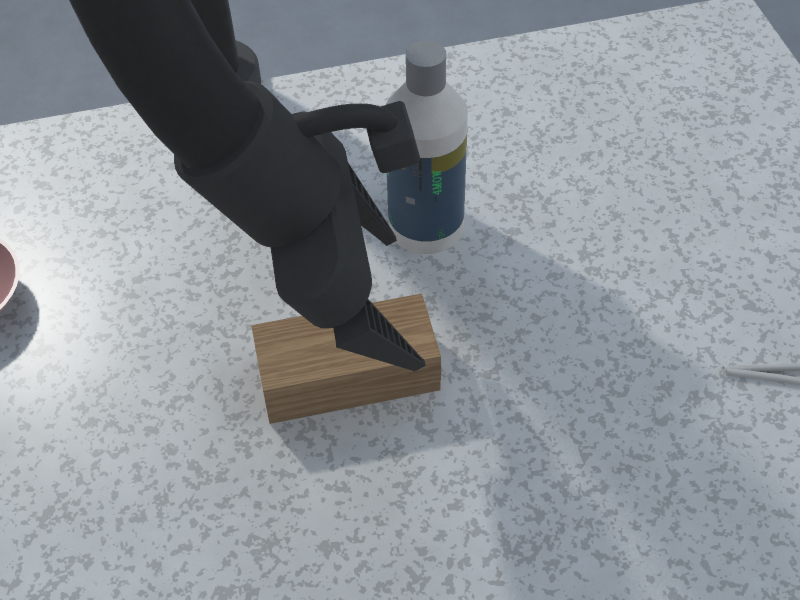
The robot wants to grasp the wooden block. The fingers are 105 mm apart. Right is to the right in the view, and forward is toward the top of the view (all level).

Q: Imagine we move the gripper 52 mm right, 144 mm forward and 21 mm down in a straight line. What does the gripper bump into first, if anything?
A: The bottle
